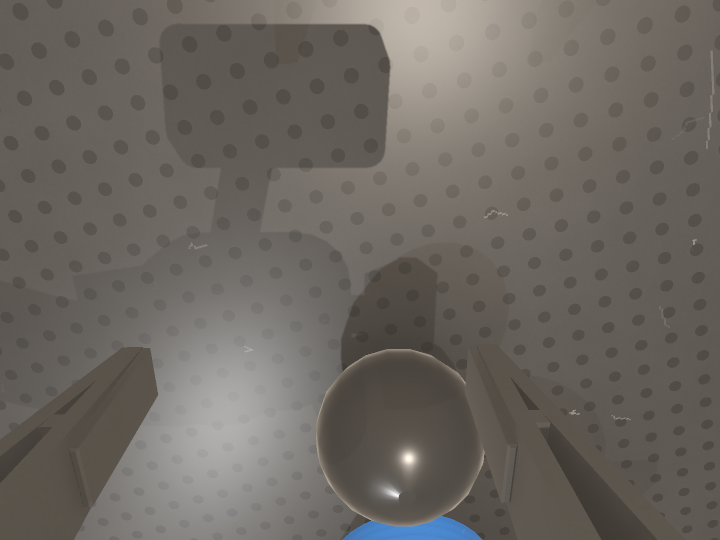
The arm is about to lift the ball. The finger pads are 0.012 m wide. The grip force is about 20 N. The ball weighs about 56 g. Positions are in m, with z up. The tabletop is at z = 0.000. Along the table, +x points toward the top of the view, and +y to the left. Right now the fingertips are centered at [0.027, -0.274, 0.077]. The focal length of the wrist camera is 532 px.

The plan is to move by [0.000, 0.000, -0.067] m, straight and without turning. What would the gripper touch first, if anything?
Nothing

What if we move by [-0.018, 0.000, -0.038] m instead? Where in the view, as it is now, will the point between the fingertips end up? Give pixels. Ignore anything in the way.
[323, 352]

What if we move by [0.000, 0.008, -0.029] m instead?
[288, 310]

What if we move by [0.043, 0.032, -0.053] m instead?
[202, 130]

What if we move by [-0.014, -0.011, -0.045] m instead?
[361, 329]
